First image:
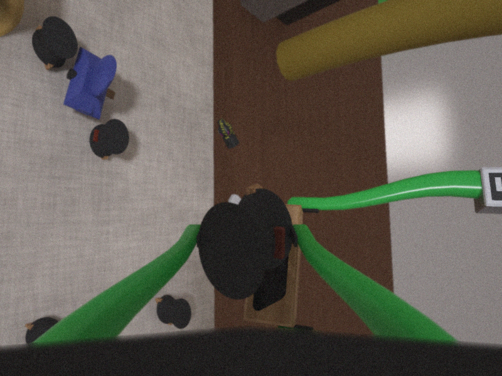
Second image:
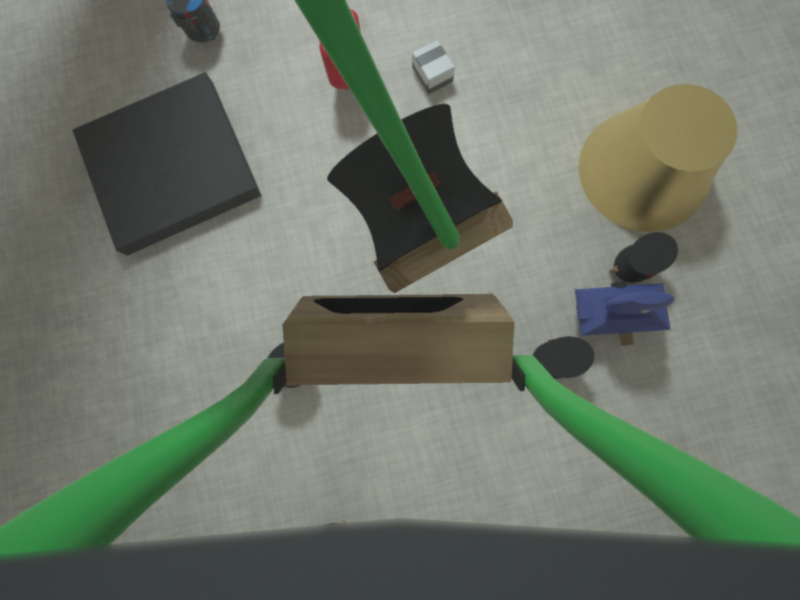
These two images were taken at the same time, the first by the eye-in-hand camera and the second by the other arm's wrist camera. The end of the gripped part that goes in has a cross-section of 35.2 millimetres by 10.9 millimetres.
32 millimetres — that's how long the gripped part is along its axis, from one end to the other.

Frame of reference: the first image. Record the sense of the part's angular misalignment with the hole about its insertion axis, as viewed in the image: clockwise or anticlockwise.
clockwise

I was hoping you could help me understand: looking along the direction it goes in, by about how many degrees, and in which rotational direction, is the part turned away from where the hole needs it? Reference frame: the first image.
3° clockwise

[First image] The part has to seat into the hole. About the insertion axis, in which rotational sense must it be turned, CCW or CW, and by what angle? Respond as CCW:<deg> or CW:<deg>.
CCW:3

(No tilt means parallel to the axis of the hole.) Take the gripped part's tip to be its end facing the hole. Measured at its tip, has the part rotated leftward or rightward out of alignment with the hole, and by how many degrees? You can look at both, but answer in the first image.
Rightward, 16°

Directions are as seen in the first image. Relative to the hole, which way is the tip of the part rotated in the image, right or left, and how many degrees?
Right, 16 degrees

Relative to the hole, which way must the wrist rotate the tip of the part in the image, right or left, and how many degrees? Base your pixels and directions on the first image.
Left, 16 degrees

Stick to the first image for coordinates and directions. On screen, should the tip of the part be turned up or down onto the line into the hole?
down

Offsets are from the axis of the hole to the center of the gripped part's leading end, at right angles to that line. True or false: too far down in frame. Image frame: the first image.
False

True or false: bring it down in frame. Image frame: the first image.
True
